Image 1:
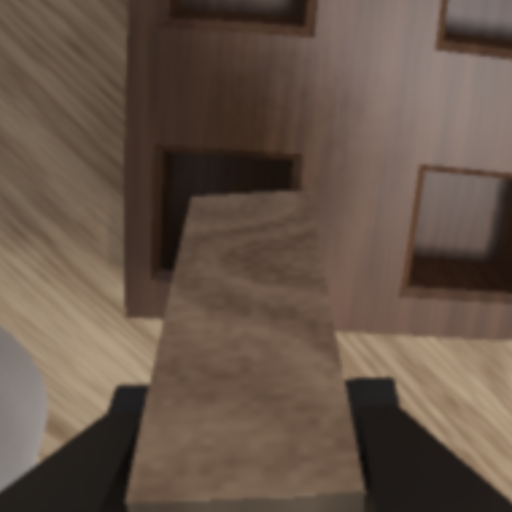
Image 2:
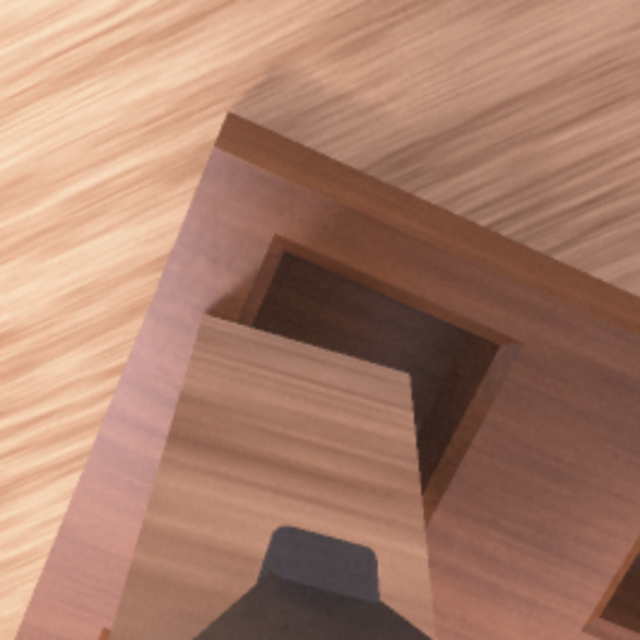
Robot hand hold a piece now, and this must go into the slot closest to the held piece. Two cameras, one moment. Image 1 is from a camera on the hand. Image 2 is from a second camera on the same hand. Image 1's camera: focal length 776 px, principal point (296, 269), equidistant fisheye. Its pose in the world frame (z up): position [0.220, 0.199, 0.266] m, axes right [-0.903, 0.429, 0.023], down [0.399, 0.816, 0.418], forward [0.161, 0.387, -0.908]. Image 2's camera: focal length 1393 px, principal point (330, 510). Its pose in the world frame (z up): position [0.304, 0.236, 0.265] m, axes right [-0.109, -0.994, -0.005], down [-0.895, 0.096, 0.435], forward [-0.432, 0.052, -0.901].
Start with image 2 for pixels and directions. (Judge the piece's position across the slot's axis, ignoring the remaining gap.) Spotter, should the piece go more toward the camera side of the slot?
Yes

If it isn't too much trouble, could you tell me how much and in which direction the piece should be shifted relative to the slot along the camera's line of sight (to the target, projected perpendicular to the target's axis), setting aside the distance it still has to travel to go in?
3.6 mm toward the camera

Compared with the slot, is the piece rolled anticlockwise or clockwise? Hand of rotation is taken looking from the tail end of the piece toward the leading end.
anticlockwise
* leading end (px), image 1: (253, 247)
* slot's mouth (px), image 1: (224, 219)
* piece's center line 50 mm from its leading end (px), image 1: (252, 398)
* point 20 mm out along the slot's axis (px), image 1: (216, 264)
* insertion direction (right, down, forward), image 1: [-0.02, -0.42, 0.91]
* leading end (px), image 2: (277, 437)
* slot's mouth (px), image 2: (345, 406)
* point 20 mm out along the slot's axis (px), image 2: (346, 489)
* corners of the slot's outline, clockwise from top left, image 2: (283, 255), (502, 350), (400, 544), (193, 460)
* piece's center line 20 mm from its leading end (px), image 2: (267, 528)
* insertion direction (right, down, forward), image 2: [0.00, -0.43, 0.90]
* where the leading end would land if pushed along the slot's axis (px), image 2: (277, 436)
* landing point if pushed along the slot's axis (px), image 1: (253, 246)
